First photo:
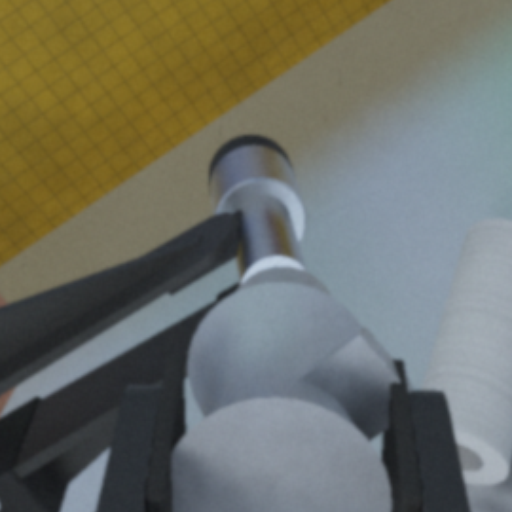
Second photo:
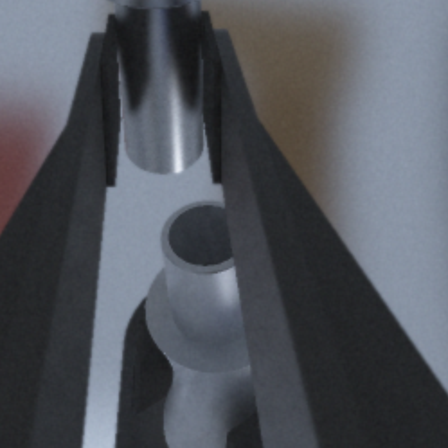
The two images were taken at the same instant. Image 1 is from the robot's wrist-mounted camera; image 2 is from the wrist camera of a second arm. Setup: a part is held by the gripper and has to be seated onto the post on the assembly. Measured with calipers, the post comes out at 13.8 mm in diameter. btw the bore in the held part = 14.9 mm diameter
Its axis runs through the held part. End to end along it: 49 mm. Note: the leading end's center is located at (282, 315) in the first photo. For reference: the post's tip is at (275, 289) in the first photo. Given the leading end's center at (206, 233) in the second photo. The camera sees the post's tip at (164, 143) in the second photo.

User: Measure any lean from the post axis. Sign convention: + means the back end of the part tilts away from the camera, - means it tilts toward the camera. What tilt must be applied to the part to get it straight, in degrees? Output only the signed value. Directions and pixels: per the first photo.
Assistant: +2
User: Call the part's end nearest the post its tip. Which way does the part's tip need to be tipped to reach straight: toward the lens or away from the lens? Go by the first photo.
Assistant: Toward the lens, by 2°.
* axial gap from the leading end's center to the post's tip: 26.1 mm
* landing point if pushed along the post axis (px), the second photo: (204, 128)
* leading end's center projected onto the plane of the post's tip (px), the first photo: (268, 251)
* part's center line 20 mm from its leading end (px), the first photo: (280, 377)
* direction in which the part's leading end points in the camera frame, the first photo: [0.02, -0.19, 0.98]
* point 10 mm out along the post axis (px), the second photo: (166, 186)
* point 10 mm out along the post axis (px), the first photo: (281, 313)
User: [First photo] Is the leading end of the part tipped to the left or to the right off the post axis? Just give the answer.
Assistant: right
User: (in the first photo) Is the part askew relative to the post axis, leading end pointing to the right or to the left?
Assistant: right
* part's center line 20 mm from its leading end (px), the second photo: (215, 312)
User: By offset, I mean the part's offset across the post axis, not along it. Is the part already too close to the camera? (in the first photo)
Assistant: Yes
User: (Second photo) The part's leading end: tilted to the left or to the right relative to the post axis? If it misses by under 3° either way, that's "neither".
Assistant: left
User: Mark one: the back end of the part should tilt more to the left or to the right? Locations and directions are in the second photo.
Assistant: left
